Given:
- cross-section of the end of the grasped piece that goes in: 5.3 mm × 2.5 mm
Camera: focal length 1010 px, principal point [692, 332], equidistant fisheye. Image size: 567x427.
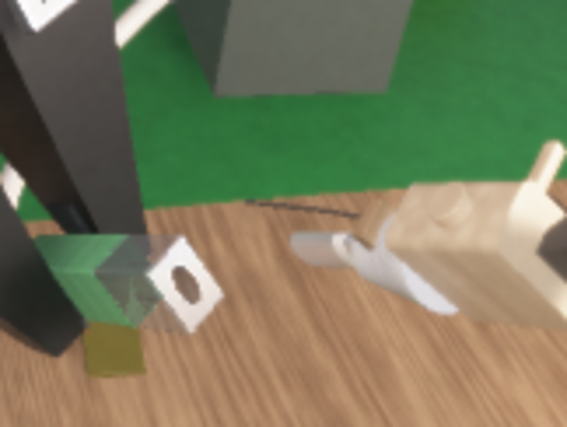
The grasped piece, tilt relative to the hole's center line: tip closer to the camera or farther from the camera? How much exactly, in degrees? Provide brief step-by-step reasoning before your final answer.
If it were straight, the grasped piece would be seen about 40° from end-on
It's seen about 34° from end-on
Its tail end leans 40 - 34 = 6° closer to the camera, so its tip points farther from the camera
Answer: 6 degrees farther

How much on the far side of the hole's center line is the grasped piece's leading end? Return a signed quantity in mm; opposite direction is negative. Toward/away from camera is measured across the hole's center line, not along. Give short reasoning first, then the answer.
Tip at [306, 249], hole at [186, 285]
Gap along the axis ≈ 20.3 mm
Pushed straight in, it lands at [201, 246]
Its miss has a component of 12.0 px farther from the camera
Scale that way ≈ 6.69 px/mm
Offset = 12.0 / 6.69 = 1.8 mm
Answer: 1.8
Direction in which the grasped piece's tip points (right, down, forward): [-0.83, -0.08, 0.55]
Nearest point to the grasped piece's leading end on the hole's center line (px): [290, 293]
